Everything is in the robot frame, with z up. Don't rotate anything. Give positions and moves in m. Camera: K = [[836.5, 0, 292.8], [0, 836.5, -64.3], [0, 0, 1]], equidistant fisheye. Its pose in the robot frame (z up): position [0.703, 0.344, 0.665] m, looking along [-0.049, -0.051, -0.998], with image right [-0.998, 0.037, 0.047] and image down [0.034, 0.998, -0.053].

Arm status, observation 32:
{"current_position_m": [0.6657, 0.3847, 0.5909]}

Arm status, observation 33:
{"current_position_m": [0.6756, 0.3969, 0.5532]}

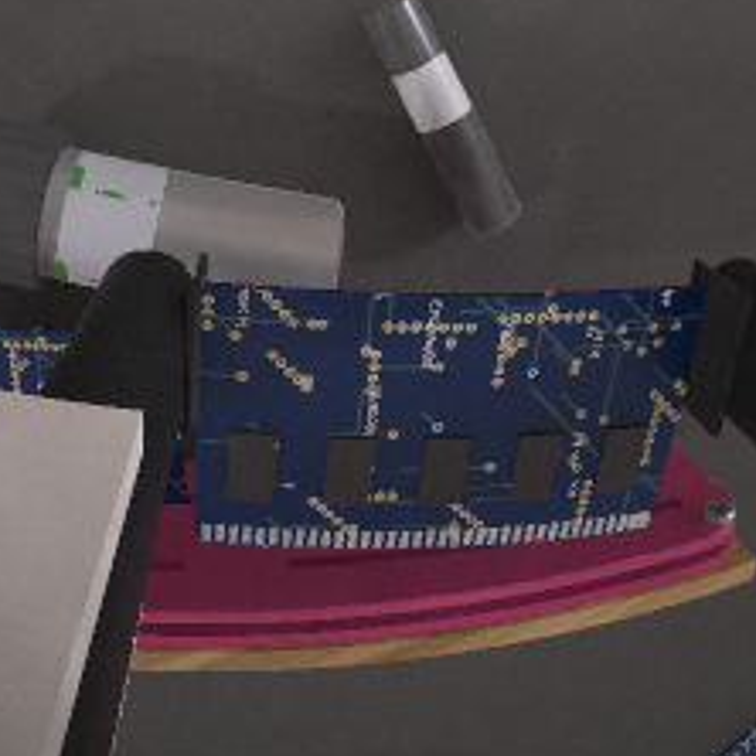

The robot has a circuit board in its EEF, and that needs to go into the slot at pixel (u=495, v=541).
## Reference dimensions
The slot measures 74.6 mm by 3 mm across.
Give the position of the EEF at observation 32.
[0.6657, 0.3847, 0.5909]

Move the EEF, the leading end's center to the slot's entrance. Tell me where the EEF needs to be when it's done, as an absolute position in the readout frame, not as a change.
[0.6604, 0.4112, 0.5375]
